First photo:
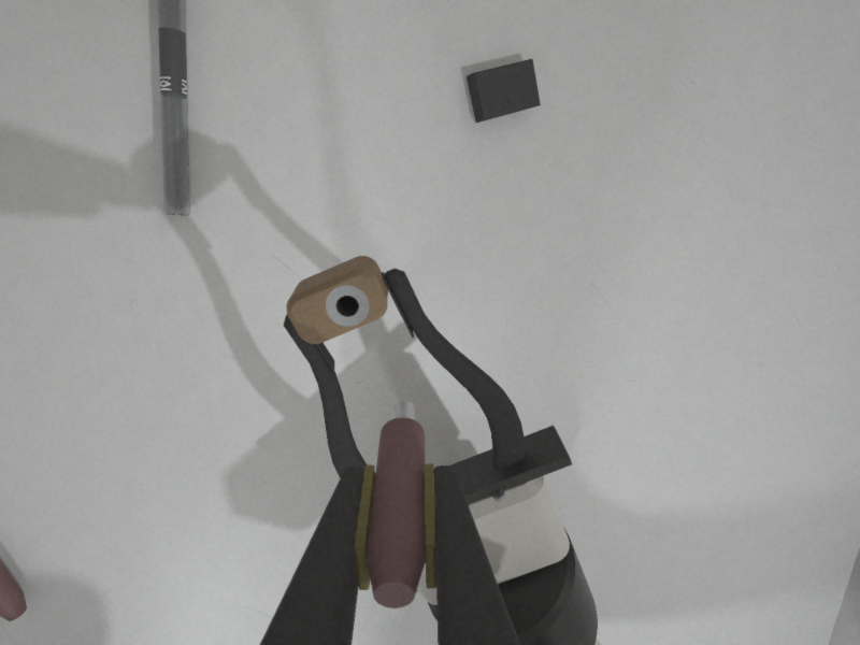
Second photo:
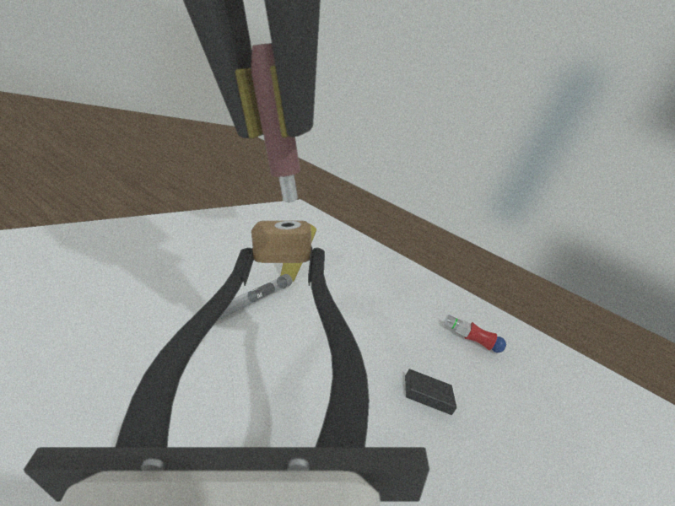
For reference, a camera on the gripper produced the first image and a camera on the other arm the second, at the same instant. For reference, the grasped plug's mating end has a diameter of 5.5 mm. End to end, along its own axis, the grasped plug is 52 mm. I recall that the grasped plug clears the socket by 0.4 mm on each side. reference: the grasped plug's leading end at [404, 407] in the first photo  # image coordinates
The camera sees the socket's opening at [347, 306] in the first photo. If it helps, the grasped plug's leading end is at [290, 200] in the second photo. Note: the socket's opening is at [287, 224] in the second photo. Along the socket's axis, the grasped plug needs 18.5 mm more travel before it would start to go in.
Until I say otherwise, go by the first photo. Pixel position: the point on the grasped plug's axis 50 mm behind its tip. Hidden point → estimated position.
[394, 586]
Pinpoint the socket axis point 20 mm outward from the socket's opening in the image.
[341, 333]
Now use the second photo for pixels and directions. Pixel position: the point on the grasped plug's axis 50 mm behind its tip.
[264, 50]
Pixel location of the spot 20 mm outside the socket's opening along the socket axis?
[285, 182]
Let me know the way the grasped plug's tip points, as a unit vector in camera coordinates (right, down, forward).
[0.10, 0.88, 0.47]
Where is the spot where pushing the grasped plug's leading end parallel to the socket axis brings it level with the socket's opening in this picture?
[293, 245]
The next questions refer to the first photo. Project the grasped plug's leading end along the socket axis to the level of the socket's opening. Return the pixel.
[402, 374]
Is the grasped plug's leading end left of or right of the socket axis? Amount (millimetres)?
right, 17 mm
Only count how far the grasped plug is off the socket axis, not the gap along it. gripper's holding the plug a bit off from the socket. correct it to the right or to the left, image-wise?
to the left
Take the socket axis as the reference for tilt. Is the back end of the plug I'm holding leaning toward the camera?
No.
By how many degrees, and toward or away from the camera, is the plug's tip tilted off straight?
7 degrees, toward the camera.
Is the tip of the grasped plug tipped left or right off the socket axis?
right
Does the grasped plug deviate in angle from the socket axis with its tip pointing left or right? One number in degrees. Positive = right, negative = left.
3
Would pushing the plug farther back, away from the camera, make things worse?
Yes
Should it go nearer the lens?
Yes
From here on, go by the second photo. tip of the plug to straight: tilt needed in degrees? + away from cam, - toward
-4°
